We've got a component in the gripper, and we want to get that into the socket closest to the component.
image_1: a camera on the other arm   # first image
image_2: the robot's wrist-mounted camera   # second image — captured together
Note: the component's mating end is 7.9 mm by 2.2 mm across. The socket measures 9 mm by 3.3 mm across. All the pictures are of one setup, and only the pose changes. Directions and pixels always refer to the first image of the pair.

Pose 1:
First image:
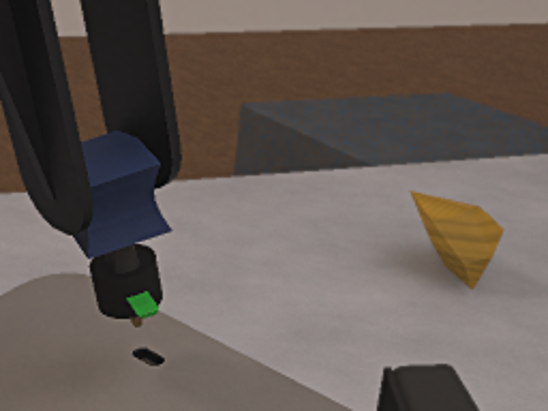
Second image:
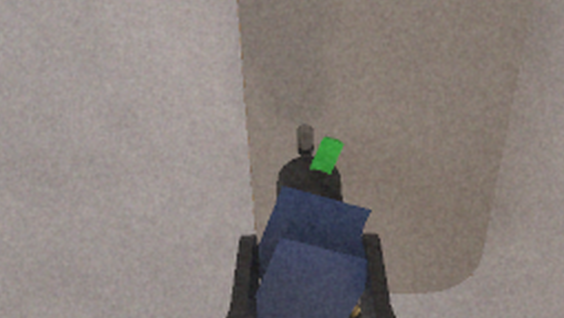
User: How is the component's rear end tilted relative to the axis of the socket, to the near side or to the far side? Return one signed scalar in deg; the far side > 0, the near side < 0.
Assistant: 0.0
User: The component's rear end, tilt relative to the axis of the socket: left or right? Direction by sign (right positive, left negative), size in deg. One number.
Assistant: 0.0
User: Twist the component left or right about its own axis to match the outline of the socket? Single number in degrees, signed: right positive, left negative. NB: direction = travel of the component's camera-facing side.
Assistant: 19.8
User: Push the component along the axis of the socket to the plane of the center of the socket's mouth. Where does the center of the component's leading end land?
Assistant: (142, 356)

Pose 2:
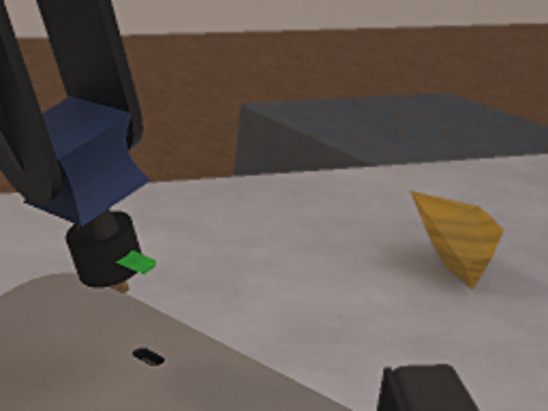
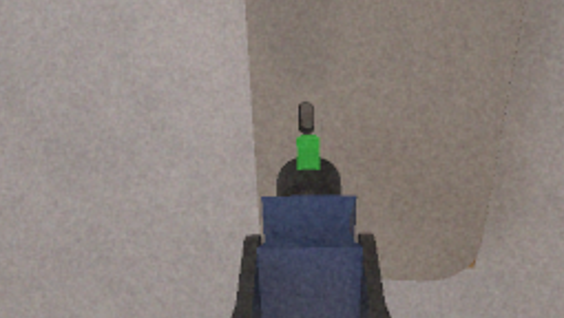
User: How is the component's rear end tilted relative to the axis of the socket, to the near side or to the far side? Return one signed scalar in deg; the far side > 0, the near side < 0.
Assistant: -0.5
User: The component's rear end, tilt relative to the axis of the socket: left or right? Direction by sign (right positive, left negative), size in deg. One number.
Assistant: -5.3
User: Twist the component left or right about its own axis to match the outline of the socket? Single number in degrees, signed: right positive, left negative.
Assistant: 0.0
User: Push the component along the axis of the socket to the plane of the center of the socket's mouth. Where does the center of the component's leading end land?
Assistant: (131, 354)

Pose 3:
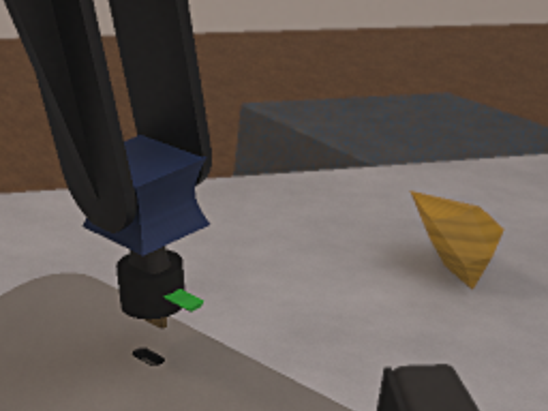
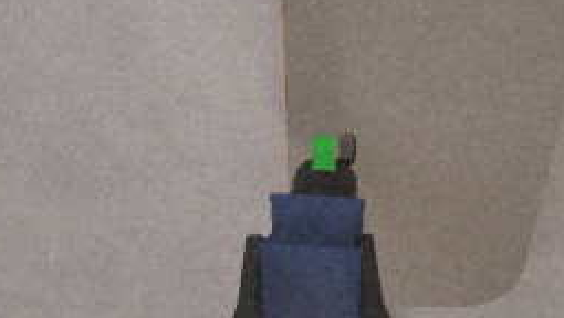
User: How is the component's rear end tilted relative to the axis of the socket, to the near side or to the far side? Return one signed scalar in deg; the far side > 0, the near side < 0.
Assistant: 2.5
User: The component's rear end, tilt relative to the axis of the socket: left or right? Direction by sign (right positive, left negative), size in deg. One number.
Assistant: 4.7
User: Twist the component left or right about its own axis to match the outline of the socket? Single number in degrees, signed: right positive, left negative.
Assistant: 0.0
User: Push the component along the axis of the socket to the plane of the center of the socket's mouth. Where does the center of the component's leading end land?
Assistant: (159, 344)

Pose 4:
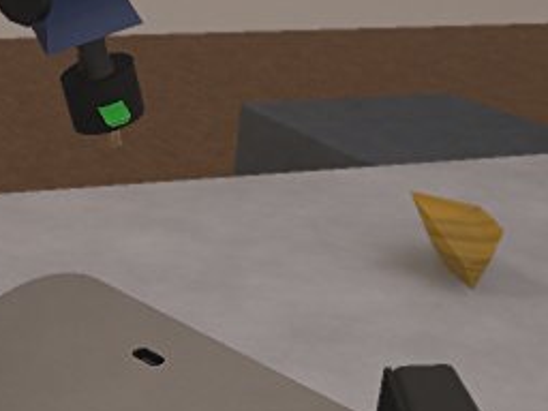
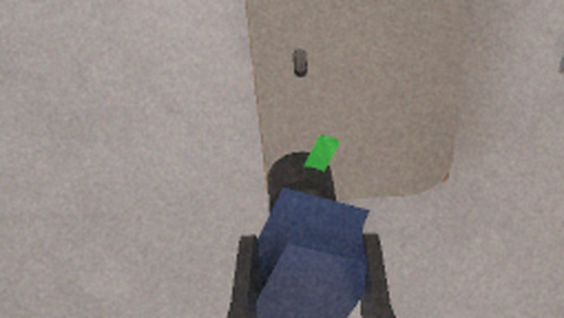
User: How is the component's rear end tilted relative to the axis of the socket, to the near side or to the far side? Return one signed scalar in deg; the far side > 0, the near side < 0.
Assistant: 0.6
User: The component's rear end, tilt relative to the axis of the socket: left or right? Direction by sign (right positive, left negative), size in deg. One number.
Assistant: -3.3
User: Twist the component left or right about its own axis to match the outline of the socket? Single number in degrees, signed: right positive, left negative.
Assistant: 25.4
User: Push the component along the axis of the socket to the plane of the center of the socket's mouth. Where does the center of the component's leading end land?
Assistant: (157, 354)
